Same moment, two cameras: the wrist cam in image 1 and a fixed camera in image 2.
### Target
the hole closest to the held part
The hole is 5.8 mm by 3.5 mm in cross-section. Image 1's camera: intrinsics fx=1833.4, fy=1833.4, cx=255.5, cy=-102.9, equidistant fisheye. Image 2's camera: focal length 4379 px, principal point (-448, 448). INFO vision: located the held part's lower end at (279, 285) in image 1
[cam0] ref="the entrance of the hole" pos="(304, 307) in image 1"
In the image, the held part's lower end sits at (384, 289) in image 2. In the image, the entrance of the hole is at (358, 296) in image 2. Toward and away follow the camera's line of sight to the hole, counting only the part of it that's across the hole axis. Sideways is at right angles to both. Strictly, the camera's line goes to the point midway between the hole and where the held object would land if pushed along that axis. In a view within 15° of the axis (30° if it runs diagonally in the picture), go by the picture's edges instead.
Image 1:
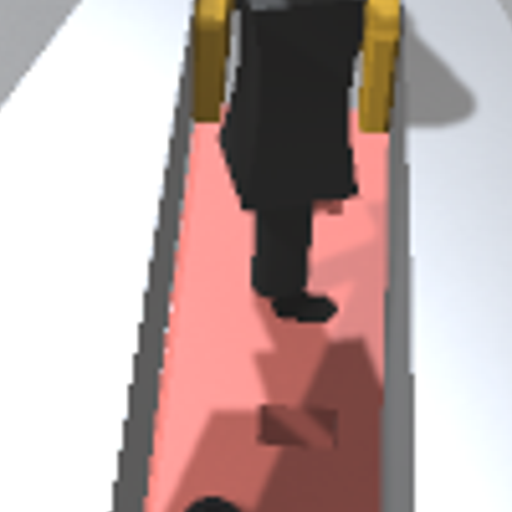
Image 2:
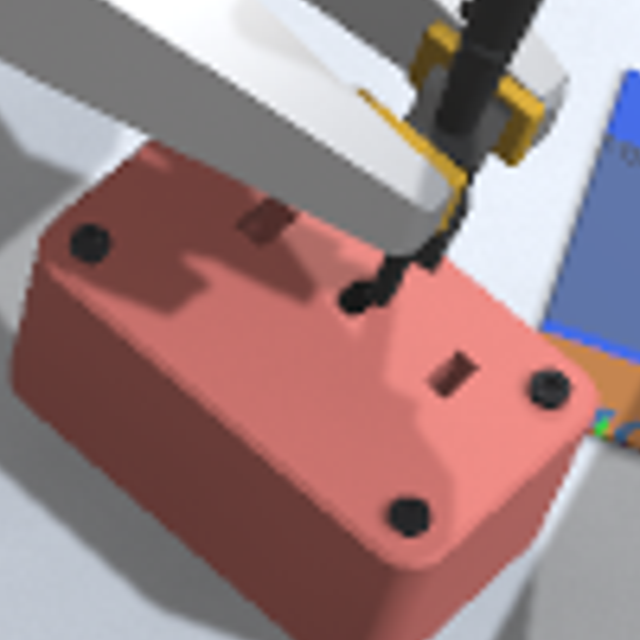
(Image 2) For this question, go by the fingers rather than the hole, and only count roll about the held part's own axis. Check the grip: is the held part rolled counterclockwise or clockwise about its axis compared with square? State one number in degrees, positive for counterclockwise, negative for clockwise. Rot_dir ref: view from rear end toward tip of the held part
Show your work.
Across its tip, its midline runs from (372, 283) to (395, 295)
Square in the fingers, that would run from (374, 281) to (393, 297)
So it's rolled about 17° counterclockwise
Final answer: 17
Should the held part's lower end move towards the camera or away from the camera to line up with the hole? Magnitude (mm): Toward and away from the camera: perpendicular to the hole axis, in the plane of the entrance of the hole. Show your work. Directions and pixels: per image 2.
Image 2: tip at (384, 289), hole at (358, 296)
Image 1: tip at (279, 285), hole at (304, 307)
Let g be the gap along the axis, d the offset away from image 2's camera, and s the offset to the right in image 2
s ≈ 2.4 mm
In image 2 it looks 1.7 mm out along the axis: 0.56 g + 0.83 d = 1.7
In image 1 it looks 1.7 mm out along the axis: 0.68 g - 0.32 d + 0.66 s = 1.7
Solving: g = 0.9 mm, d = 1.5 mm
Final answer: towards, 1.5 mm
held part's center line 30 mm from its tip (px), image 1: (297, 13)
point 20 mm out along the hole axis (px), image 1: (320, 138)
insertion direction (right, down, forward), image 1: [-0.05, 0.82, 0.57]
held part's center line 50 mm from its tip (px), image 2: (492, 33)
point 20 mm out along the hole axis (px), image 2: (394, 198)
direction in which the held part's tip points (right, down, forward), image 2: [-0.05, 0.49, 0.87]
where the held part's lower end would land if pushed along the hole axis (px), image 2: (382, 293)
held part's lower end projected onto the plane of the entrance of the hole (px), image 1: (278, 292)
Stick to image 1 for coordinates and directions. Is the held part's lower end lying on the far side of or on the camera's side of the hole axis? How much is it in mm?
far side, 1.5 mm
